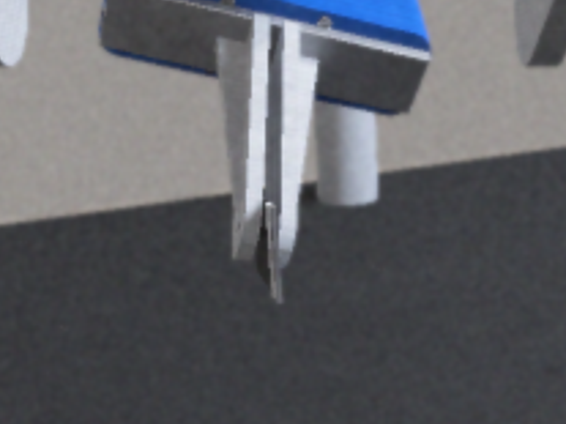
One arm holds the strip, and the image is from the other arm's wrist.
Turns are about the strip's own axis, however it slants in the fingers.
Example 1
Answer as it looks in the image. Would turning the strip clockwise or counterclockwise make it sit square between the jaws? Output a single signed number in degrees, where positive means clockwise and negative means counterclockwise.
16

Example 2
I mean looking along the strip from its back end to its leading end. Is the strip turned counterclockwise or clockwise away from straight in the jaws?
Clockwise
